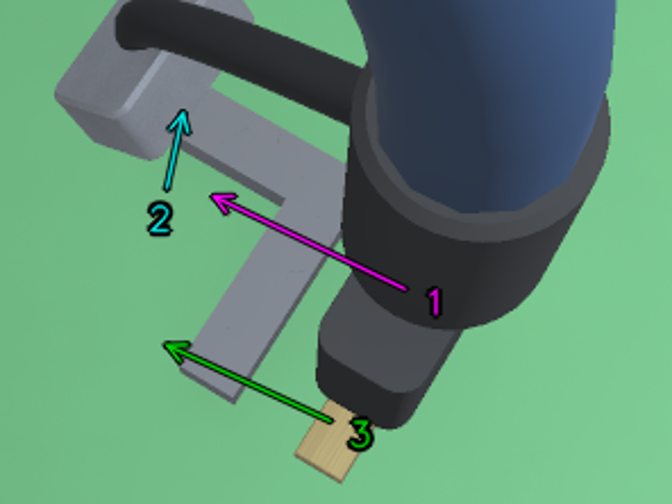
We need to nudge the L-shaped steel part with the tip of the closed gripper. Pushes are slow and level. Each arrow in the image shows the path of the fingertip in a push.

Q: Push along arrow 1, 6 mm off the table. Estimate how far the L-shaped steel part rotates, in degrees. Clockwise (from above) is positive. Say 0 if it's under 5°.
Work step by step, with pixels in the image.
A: The push goes from (405, 289) to (213, 196).
In the image, it goes mostly left.
The center of mass is at (255, 216).
The push's line passes through the center of mass.
Pushing left, through the center of mass, slides it with almost no turn.
Answer: 0
